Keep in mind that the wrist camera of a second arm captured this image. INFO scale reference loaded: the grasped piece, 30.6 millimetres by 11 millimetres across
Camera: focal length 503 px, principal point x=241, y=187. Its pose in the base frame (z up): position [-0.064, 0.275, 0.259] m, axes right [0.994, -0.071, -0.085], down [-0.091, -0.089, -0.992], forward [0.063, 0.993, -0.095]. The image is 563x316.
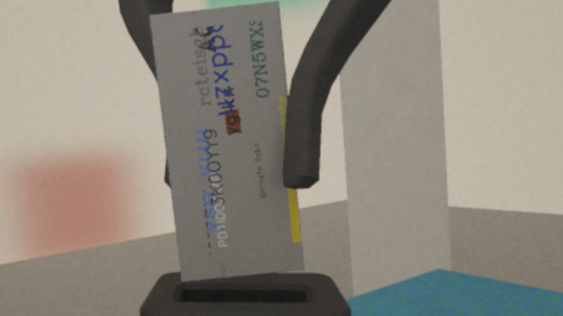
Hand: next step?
Tilt the grasped piece's rear end 6 degrees to the right, pivoting on its leading end. Then guide it straight in.
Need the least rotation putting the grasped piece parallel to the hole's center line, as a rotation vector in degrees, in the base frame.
[0, 6, 0]
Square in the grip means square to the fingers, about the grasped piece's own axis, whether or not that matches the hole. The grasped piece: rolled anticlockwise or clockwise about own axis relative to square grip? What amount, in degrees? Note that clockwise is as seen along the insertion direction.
anticlockwise, 32 degrees
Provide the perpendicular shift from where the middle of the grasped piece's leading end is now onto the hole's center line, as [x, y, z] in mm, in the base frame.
[0.0, -0.3, 0.0]
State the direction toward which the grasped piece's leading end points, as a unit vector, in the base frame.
[0.02, 0.00, -1.00]
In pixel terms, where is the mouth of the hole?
x=243, y=292
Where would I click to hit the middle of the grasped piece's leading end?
x=243, y=270
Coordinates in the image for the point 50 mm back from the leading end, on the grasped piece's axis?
x=221, y=73
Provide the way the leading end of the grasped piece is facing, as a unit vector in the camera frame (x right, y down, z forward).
[0.11, 0.99, 0.10]
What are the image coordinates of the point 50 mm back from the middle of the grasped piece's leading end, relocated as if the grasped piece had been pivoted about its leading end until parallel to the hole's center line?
x=244, y=72
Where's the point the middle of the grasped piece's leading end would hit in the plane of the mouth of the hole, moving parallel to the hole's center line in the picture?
x=243, y=291
